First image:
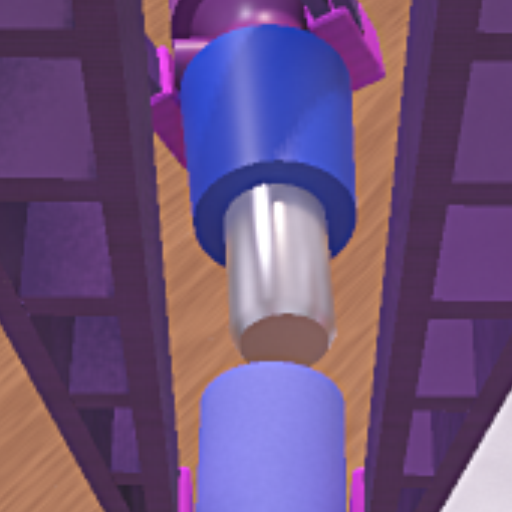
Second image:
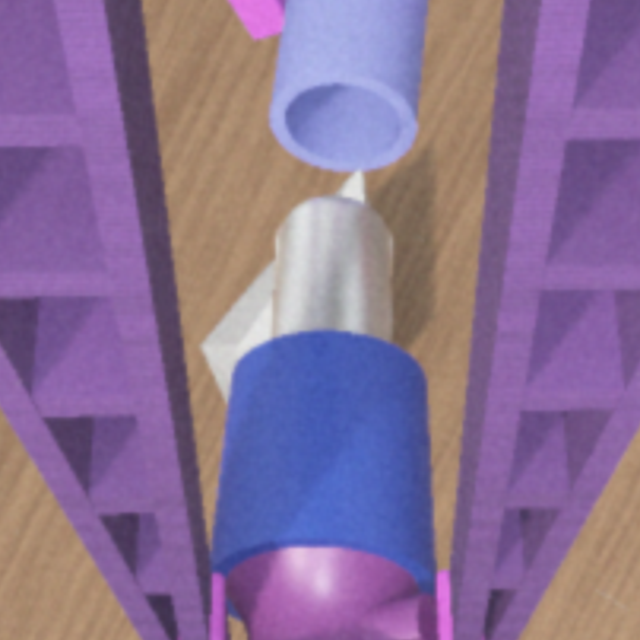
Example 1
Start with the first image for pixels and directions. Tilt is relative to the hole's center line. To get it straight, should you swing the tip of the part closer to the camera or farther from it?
farther
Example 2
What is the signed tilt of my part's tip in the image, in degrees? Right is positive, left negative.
3°
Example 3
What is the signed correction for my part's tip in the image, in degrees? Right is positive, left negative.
-3°
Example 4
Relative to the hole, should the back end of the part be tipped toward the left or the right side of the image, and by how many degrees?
Toward the right side, 3 degrees
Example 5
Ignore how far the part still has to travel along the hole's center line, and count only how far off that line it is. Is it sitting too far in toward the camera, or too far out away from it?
Too far out away from it
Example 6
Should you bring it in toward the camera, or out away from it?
In toward the camera
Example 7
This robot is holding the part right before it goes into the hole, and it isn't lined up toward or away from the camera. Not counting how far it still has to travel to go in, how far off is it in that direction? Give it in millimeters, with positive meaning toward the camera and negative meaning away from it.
-3 mm
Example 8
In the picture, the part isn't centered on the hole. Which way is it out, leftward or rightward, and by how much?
Rightward, 1 mm
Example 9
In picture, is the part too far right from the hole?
Yes
